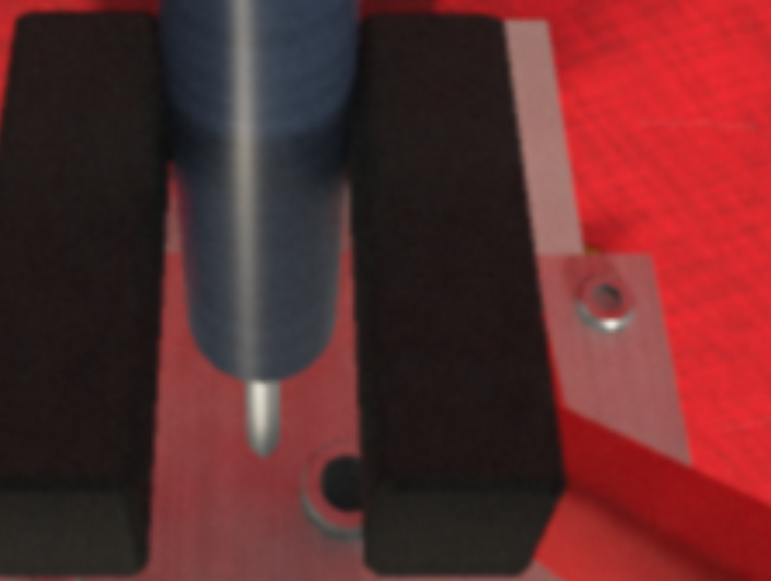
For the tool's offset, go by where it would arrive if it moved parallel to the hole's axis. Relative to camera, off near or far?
Far

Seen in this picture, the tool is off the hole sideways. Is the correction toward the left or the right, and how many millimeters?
Toward the right, 7 mm

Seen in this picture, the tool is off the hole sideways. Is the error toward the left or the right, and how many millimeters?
Toward the left, 7 mm

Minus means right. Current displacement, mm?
7 mm
